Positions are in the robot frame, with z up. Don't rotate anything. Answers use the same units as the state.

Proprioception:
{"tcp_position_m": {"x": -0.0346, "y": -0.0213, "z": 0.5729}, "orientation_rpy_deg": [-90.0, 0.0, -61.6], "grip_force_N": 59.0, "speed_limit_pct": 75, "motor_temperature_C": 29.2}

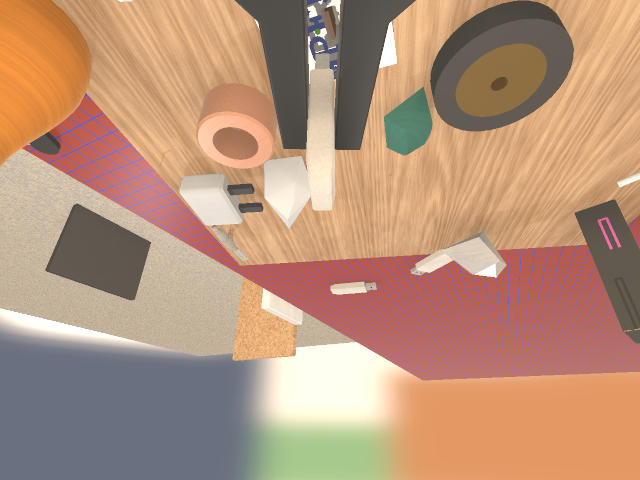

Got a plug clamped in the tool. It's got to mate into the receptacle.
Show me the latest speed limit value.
75%

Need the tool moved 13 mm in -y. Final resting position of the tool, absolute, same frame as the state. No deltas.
{"x": -0.0346, "y": -0.0343, "z": 0.5729}
